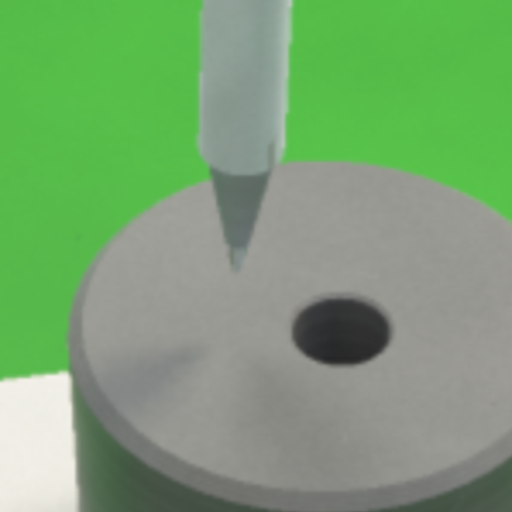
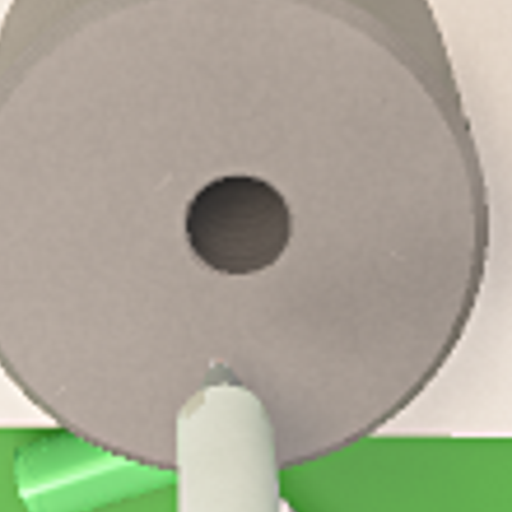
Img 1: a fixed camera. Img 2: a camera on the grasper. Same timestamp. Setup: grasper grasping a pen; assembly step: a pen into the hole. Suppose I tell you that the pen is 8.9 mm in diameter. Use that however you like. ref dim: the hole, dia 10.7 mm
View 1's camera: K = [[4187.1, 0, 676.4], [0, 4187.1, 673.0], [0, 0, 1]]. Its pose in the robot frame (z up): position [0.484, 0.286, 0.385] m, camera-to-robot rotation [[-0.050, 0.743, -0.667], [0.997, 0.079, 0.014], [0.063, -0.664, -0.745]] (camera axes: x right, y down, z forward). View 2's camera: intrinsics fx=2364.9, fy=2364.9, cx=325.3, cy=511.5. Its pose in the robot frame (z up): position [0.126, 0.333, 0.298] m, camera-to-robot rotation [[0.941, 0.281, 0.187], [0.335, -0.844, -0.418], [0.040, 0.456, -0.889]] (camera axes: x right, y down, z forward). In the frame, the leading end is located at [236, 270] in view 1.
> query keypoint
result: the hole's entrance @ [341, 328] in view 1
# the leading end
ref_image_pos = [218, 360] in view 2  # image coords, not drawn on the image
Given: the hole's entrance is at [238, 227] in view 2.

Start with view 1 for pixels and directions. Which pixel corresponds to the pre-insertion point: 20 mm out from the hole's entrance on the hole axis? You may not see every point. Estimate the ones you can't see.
[341, 190]

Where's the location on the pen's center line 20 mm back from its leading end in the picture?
[241, 129]

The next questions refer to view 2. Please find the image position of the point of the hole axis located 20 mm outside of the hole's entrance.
[240, 300]

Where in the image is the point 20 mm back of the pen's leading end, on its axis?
[224, 438]

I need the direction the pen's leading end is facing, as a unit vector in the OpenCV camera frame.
[-0.07, -0.42, 0.90]

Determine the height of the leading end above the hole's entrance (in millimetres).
8.8

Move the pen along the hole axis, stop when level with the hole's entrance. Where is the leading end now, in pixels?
[218, 326]

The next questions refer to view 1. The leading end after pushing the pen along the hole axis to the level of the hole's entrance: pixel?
[237, 330]

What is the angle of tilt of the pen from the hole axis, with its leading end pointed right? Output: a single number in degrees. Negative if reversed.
-2.4

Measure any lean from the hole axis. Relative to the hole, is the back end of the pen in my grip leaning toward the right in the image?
Yes

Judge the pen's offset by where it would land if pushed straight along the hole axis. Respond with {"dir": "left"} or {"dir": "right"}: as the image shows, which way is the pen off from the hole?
{"dir": "left"}

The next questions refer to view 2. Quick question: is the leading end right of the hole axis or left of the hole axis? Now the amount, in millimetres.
2.2 mm left

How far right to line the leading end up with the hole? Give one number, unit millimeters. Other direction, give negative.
+2.2
